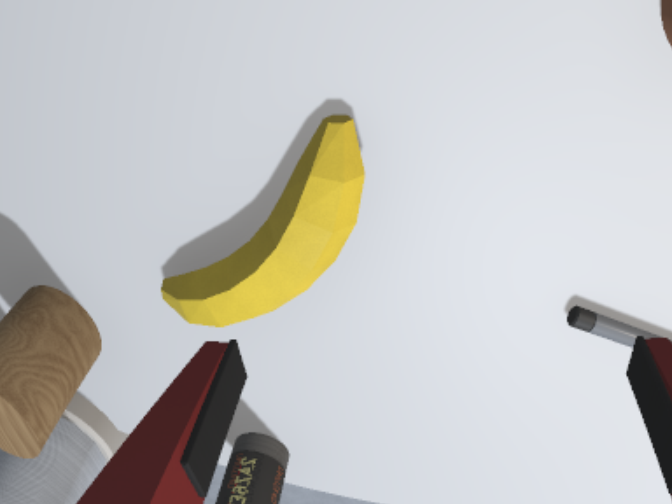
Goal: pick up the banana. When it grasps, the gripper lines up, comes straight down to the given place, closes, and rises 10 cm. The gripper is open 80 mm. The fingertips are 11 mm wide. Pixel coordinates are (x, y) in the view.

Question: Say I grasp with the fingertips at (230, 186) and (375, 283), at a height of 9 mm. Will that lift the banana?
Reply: Yes.
